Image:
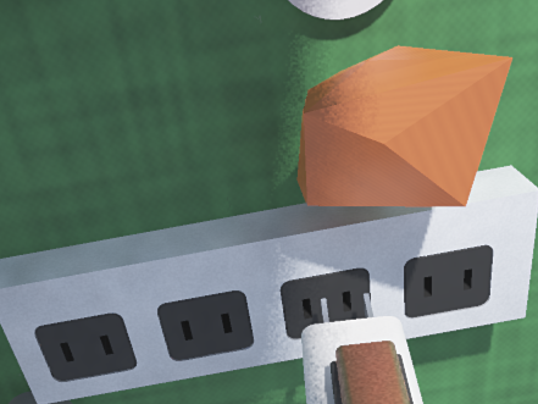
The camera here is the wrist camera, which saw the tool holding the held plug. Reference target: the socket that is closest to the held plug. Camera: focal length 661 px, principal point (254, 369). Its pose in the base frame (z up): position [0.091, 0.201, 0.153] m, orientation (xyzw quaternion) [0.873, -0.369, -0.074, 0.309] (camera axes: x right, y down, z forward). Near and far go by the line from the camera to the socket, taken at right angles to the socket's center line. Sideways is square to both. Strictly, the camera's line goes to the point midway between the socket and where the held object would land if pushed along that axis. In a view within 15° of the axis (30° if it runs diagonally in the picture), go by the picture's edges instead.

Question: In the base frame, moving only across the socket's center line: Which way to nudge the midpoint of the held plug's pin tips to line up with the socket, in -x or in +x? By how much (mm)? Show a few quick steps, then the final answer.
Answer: Move right ≈ -5.3 mm, along [0.93, -0.38, 0.00]
Move away from the camera ≈ 2.9 mm, along [-0.38, -0.93, 0.00]
x: -5.3 × 0.93 + 2.9 × -0.38 = -6.0 mm
Answer: -x, 6.0 mm
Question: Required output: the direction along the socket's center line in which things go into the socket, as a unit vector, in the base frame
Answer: [0.00, 0.00, -1.00]
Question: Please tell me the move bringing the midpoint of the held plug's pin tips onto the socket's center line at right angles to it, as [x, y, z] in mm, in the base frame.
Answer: [-6.0, -0.7, 0.0]
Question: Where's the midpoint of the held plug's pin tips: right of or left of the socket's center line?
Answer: Right
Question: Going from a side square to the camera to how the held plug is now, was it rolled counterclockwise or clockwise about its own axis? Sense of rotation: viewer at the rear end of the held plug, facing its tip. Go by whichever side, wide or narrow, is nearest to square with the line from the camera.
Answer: Clockwise
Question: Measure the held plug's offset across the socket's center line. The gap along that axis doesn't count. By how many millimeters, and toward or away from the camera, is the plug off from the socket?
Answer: 2.9 mm toward the camera.
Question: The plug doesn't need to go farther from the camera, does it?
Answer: Yes, it does.
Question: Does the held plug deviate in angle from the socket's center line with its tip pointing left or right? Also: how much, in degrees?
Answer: Right, 7 deg
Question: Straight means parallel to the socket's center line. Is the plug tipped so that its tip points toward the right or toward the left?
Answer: Its tip points toward the right.
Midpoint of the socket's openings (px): (327, 305)
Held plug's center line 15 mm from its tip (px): (350, 335)
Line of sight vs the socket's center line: 33 deg
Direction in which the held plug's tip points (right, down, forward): [0.00, -0.67, 0.74]
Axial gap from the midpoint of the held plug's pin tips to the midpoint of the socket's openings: 7.4 mm
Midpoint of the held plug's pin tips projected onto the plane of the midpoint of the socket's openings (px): (340, 291)
